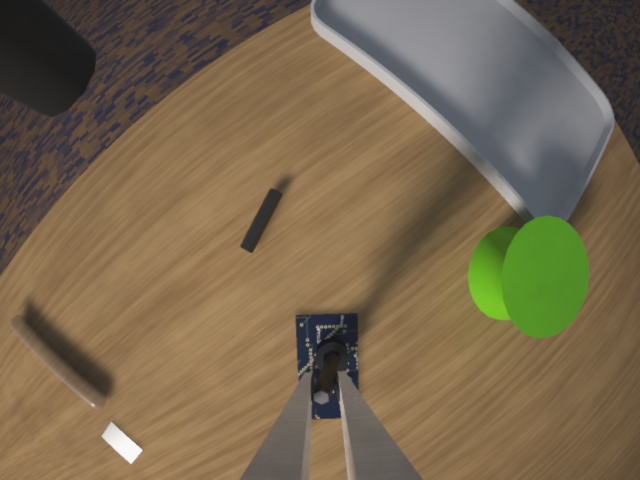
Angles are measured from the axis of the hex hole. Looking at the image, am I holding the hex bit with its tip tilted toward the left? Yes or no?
No

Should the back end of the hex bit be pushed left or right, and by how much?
Right, 11.7°

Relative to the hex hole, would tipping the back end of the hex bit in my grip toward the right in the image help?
Yes

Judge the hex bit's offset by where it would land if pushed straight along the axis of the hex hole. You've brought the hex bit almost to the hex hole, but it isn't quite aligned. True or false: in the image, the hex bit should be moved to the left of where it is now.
True

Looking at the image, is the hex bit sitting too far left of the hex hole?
No

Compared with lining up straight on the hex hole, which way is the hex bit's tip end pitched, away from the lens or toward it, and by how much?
Toward the lens, 6.9°

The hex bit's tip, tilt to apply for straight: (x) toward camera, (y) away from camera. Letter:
y
